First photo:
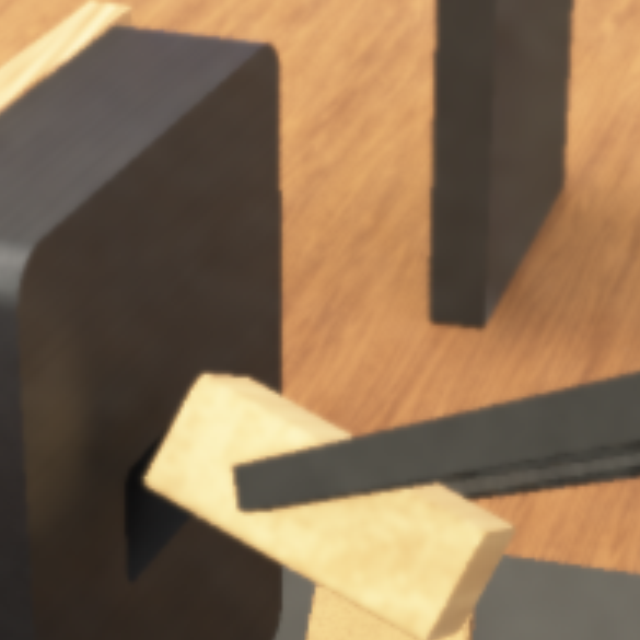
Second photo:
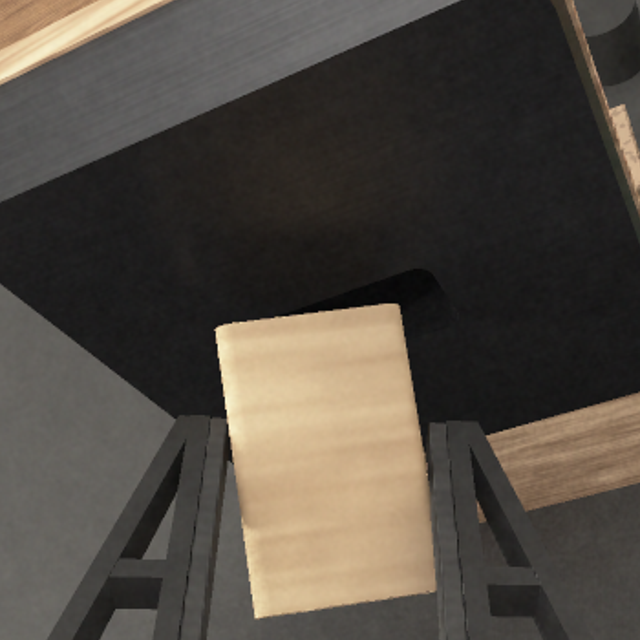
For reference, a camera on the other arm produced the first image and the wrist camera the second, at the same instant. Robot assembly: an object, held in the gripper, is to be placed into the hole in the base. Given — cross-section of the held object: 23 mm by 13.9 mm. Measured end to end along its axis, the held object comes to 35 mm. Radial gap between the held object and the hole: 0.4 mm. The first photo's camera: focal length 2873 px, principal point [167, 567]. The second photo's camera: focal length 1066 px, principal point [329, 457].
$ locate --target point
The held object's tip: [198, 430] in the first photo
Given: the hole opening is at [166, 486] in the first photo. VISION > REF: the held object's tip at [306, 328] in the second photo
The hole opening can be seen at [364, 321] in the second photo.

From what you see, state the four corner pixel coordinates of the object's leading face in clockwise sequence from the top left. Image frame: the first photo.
[200, 373], [252, 378], [197, 483], [141, 486]

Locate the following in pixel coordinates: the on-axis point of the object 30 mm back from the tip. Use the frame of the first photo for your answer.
[429, 561]

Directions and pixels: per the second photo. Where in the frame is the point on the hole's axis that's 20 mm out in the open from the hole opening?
[377, 449]

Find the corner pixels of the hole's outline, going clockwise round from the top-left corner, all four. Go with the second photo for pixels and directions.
[261, 321], [426, 264], [464, 322], [310, 371]

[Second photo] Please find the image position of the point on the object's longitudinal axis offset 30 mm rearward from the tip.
[341, 561]

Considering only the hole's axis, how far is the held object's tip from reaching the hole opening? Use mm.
6 mm

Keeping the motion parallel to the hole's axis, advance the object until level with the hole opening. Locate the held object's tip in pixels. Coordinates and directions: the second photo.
[303, 292]

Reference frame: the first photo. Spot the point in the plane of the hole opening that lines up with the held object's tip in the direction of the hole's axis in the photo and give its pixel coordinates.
[150, 422]

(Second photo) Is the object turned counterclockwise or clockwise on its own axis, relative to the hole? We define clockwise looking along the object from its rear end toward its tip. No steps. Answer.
clockwise

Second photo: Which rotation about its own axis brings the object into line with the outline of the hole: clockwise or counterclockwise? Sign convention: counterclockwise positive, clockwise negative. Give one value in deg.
27

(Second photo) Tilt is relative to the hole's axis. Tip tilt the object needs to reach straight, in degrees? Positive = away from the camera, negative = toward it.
+20°

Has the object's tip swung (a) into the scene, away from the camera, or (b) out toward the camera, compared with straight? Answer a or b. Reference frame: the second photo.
b

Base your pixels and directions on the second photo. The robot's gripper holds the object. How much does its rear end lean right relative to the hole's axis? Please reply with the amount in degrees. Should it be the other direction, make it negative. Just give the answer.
4

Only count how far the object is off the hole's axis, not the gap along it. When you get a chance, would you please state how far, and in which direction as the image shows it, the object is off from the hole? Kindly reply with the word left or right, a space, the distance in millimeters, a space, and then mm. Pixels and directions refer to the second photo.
left 8 mm

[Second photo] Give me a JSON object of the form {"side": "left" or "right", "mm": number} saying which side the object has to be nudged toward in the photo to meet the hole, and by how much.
{"side": "right", "mm": 8}

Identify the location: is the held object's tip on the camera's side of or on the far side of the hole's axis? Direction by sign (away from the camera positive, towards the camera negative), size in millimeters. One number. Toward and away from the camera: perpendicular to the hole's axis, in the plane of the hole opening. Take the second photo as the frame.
-8
